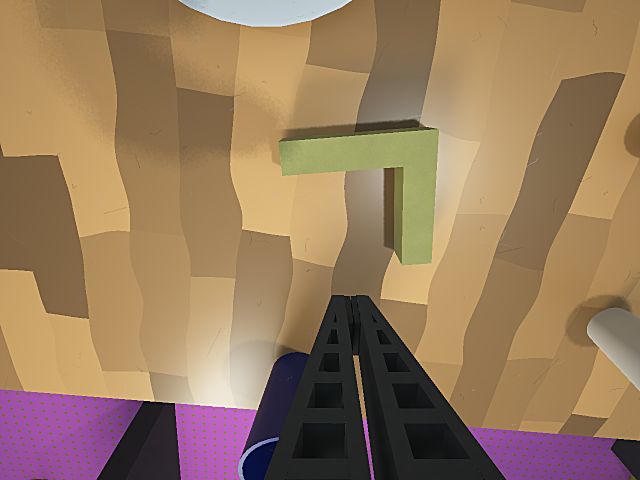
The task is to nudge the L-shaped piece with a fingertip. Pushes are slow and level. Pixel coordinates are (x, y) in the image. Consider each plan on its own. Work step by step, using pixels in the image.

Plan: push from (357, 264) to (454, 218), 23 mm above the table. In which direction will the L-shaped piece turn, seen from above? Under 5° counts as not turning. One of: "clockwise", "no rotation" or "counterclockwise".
Center of mass: (380, 176)
Looking along the push, its line passes 63 mm right of the center of mass.
Pushing on the right turns it counterclockwise.
Answer: counterclockwise

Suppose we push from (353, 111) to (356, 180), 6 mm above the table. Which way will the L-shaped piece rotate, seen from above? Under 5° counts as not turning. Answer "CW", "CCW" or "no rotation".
Center of mass: (380, 176)
Looking along the push, its line passes 20 mm right of the center of mass.
Pushing on the right turns it counterclockwise.
Answer: CCW

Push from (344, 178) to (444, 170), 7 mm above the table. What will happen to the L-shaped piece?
Center of mass: (380, 176)
Looking along the push, its line passes 1 mm right of the center of mass.
That leaves almost no lever to turn it.
Answer: It slides along with almost no turn.

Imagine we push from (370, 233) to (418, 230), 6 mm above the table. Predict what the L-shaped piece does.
Center of mass: (380, 176)
Looking along the push, its line passes 56 mm right of the center of mass.
Pushing on the right turns it counterclockwise.
Answer: It slides, and turns counterclockwise by about 20° (seen from above).

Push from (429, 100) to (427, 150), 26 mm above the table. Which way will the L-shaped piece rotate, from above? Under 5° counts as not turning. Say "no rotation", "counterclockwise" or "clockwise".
Center of mass: (380, 176)
Looking along the push, its line passes 36 mm left of the center of mass.
Pushing on the left turns it clockwise.
Answer: clockwise

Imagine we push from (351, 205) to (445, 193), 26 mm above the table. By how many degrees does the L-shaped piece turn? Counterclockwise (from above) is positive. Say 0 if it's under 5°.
Center of mass: (380, 176)
Looking along the push, its line passes 19 mm right of the center of mass.
Pushing on the right turns it counterclockwise.
Answer: 15
